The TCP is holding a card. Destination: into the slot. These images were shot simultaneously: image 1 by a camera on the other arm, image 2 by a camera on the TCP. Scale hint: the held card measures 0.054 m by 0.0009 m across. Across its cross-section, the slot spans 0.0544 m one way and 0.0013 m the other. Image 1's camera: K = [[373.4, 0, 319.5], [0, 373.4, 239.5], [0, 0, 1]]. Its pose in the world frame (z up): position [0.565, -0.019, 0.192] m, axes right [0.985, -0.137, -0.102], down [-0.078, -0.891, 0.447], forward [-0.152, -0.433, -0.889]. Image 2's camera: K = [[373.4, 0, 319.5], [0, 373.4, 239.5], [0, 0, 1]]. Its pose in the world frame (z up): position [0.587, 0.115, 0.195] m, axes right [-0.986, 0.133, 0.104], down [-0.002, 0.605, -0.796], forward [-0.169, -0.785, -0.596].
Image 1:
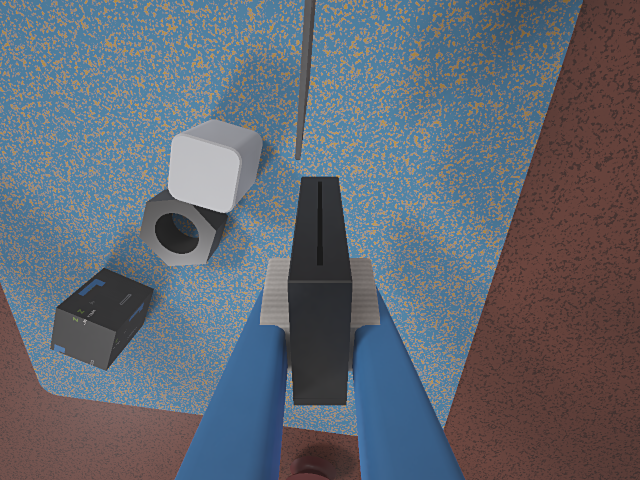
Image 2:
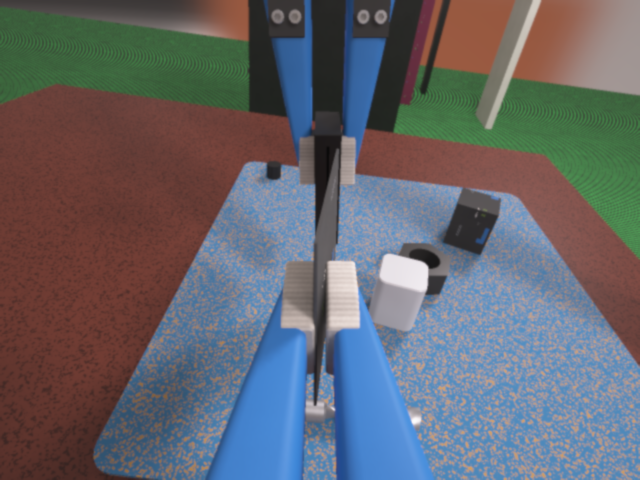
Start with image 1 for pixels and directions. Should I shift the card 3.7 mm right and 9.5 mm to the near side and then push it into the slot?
Not yet. That move goes the wrong way. Tilt the card's back end 5.4 degrees left and 7.4 degrees to the far side, pivoting on its tip. Move the card 3.7 mm right and 9.5 mm to the far side. Then guide it straight in.

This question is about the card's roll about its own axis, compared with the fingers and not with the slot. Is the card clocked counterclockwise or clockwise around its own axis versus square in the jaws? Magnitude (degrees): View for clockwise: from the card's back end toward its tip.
clockwise, 0.4 degrees
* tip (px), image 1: (304, 110)
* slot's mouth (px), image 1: (319, 214)
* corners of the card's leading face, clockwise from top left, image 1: (306, 82), (309, 82), (300, 157), (295, 156)
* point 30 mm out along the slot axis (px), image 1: (319, 102)
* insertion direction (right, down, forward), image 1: [0.00, 0.88, 0.48]
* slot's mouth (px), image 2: (327, 194)
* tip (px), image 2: (336, 207)
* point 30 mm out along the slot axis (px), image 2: (328, 224)
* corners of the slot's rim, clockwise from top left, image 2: (326, 148), (329, 148), (327, 235), (325, 235)
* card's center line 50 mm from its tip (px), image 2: (326, 263)
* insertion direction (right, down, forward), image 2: [0.00, -0.57, 0.82]
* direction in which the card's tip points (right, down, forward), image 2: [0.10, -0.46, 0.88]
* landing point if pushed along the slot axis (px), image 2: (334, 178)
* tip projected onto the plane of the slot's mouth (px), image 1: (306, 229)
